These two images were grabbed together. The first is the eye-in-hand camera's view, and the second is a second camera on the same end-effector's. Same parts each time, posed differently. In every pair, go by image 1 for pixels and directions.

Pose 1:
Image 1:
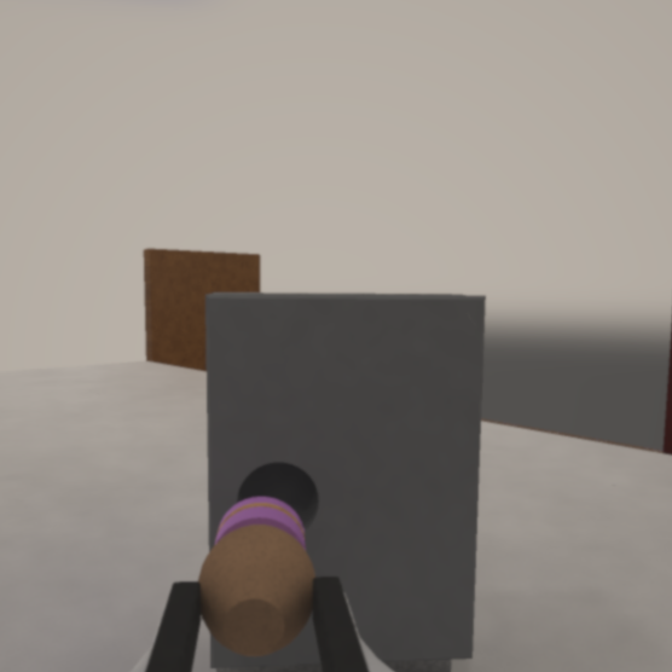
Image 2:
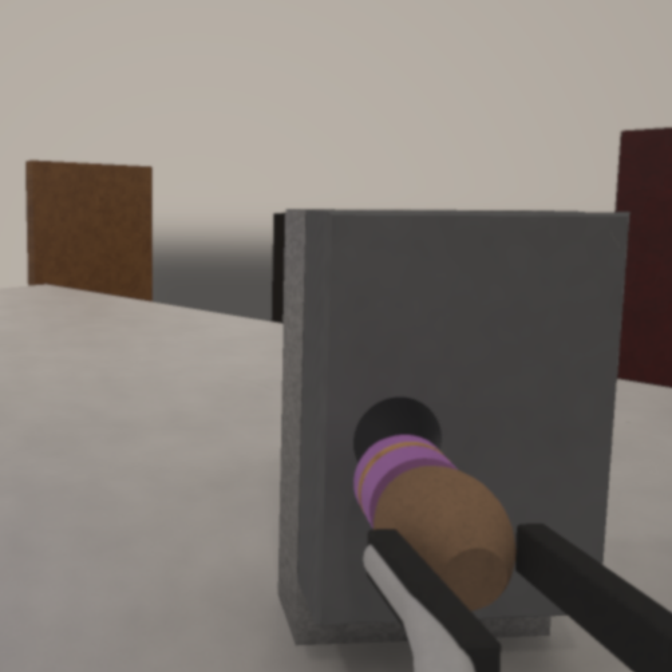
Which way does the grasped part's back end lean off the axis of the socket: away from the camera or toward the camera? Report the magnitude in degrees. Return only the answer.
Away, 4 deg

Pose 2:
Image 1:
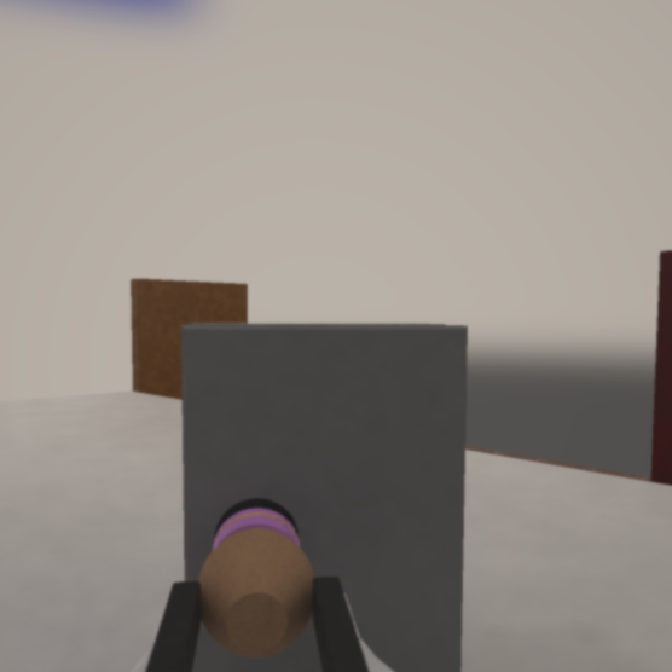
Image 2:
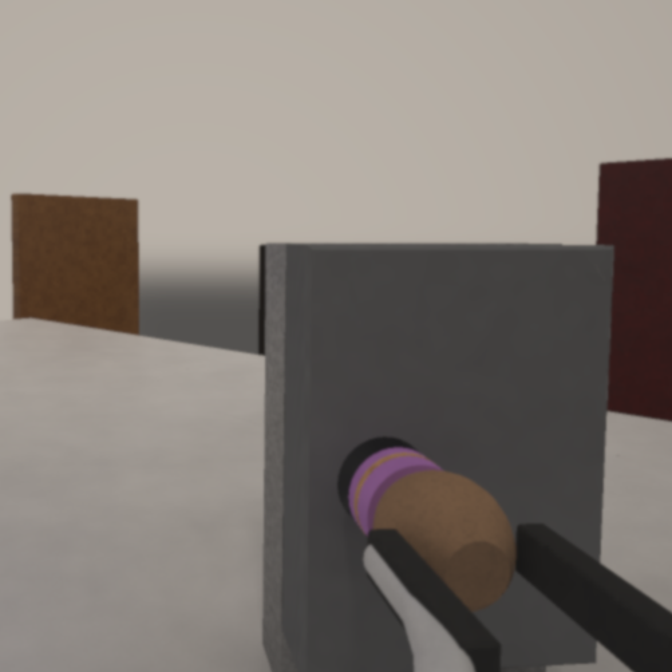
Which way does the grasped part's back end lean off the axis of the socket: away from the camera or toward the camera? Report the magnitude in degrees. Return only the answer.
0 deg
